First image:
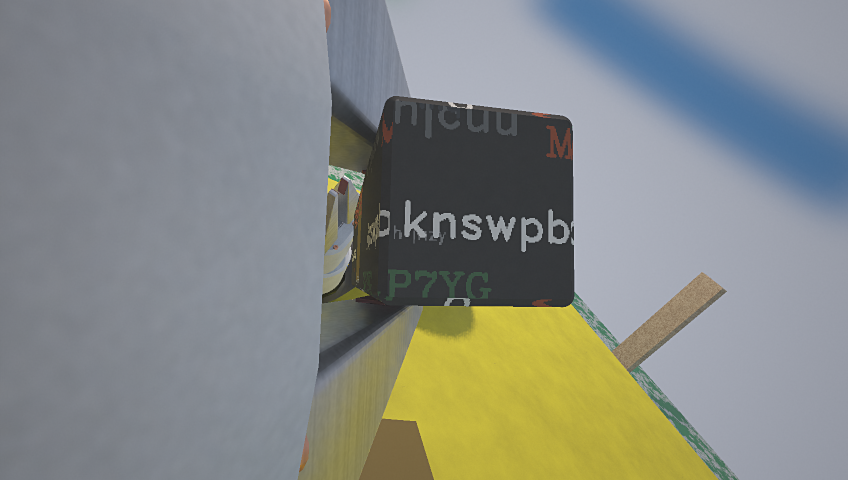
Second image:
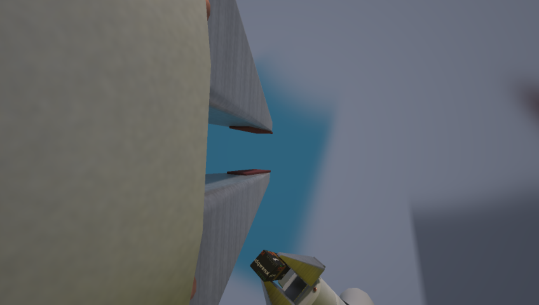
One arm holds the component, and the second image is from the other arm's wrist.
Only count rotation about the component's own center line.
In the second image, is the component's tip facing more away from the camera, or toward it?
toward
